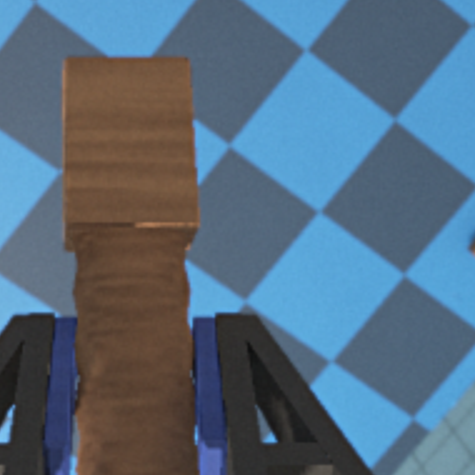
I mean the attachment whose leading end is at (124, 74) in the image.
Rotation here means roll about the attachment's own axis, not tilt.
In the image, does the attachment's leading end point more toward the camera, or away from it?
away

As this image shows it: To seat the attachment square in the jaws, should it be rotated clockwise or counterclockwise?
counterclockwise
